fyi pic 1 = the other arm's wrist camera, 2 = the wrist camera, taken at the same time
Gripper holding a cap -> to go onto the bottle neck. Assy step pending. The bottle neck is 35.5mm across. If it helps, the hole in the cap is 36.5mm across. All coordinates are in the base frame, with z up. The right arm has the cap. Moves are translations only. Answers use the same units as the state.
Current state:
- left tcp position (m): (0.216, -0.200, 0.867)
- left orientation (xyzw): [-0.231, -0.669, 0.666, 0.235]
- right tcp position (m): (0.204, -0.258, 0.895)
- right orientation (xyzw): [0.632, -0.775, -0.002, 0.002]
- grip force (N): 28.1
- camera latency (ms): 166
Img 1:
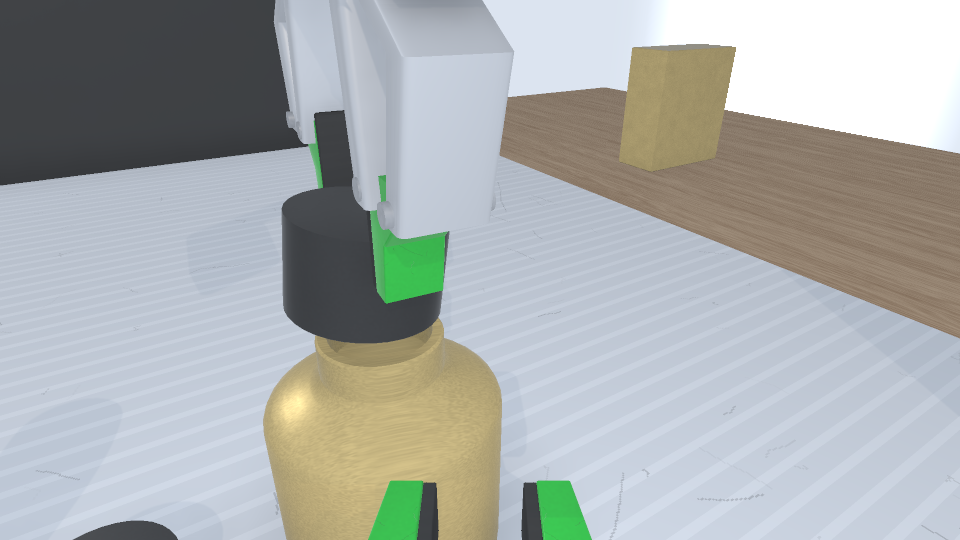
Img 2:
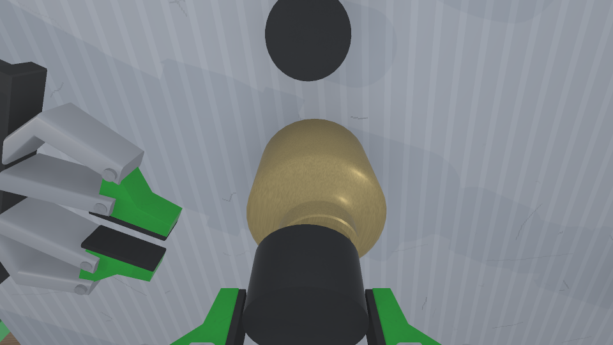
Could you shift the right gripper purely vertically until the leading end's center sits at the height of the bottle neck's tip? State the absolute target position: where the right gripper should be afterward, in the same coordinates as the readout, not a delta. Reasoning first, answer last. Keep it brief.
Now at (0.204, -0.258, 0.895)
Move by (0.000, 0.000, -0.012)
x: 0.204 + 0.000 = 0.204
y: -0.258 + 0.000 = -0.258
z: 0.895 - 0.012 = 0.883
=> (0.204, -0.258, 0.883)
